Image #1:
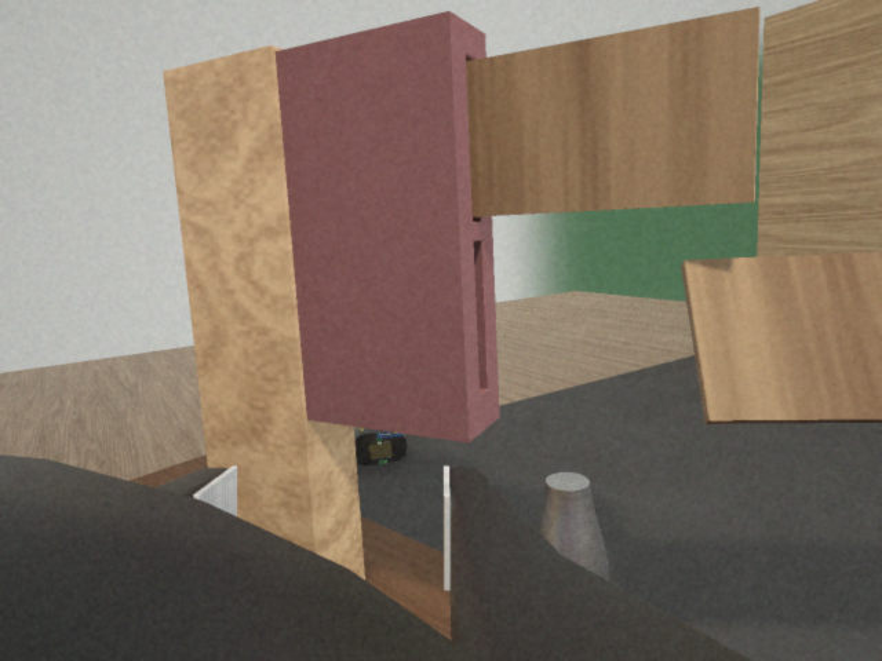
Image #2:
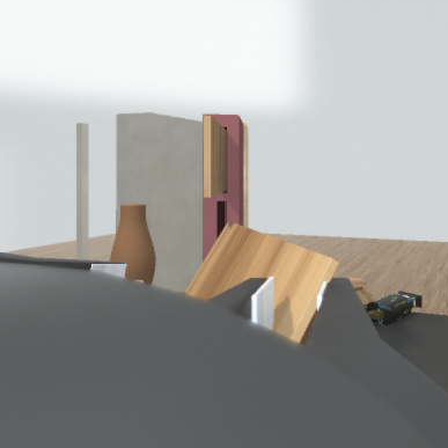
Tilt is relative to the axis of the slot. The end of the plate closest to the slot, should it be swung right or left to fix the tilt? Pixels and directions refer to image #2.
It should be swung right.
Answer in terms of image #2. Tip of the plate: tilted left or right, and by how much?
Left by 20.3°
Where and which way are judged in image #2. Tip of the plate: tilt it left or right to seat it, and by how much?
Right by 20.3°
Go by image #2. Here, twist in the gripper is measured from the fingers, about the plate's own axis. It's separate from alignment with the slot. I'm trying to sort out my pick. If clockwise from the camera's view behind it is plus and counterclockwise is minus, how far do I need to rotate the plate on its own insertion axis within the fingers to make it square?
-31.9°
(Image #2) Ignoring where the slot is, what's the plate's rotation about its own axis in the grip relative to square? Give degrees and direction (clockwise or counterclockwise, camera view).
31.9° clockwise
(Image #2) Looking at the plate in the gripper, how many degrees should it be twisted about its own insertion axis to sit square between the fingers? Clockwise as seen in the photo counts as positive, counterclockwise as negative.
-31.9°
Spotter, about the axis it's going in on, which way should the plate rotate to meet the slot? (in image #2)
Counterclockwise
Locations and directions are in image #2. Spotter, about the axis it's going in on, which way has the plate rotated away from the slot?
Clockwise
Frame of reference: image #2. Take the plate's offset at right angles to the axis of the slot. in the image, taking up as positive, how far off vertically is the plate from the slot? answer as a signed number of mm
-3 mm
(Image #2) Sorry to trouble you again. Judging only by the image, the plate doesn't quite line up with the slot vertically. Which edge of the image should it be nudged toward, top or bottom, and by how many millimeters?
Top, 3 mm
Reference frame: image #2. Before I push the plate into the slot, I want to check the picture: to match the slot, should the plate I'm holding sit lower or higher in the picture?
higher
